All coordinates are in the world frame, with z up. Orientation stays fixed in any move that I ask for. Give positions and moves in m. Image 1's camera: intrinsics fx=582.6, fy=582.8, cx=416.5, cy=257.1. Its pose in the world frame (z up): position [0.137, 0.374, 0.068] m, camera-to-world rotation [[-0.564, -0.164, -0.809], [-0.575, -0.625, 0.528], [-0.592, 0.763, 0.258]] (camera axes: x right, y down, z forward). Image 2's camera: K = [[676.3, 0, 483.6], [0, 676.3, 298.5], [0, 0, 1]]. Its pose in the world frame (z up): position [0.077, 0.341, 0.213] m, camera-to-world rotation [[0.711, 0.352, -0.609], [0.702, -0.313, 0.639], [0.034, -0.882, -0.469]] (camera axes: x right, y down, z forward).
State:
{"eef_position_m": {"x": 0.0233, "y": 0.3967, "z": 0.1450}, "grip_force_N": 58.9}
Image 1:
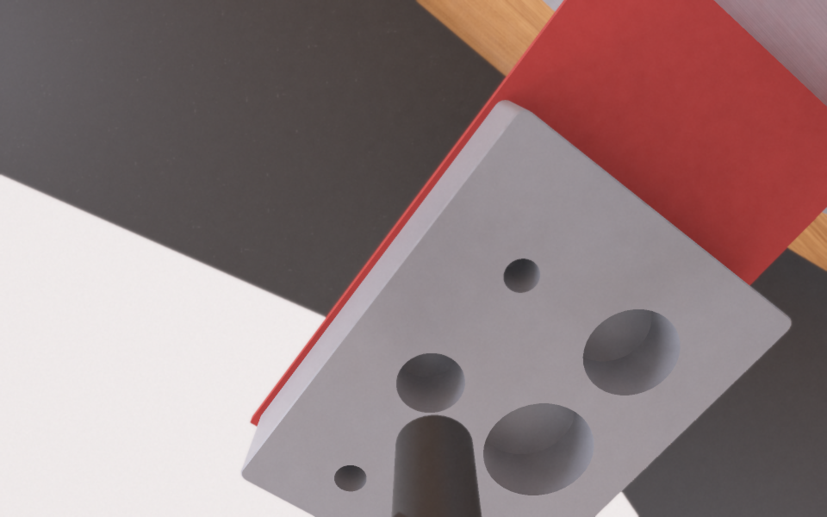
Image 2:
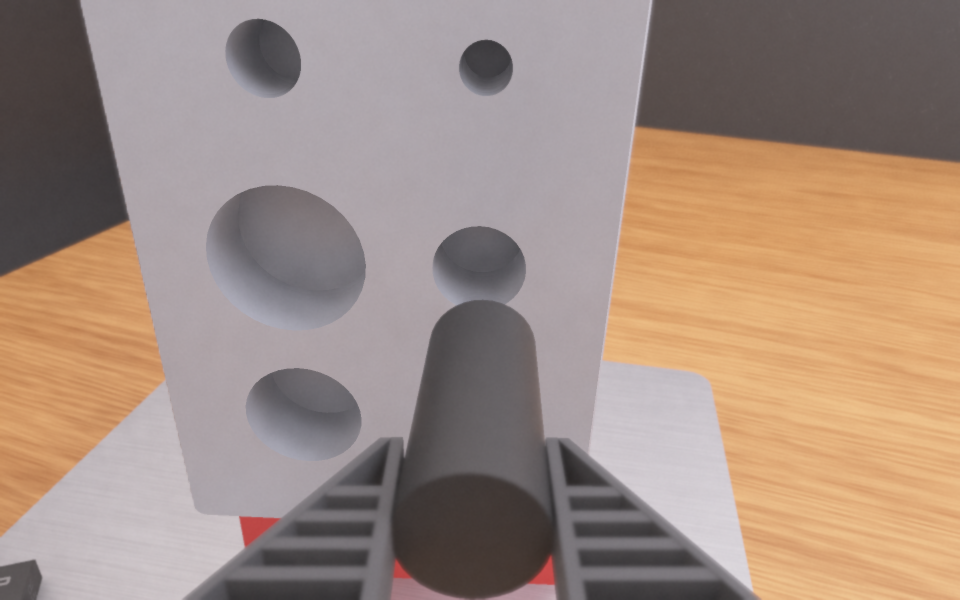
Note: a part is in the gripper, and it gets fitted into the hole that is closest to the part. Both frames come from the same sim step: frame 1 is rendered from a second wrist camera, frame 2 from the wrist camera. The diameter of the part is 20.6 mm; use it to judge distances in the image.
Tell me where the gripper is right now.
{"x": 0.0233, "y": 0.3967, "z": 0.1450}
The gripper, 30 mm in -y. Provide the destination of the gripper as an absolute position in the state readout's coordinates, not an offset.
{"x": 0.0233, "y": 0.3667, "z": 0.1450}
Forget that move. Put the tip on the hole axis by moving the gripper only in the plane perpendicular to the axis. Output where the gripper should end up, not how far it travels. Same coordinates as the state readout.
{"x": 0.0220, "y": 0.3955, "z": 0.1458}
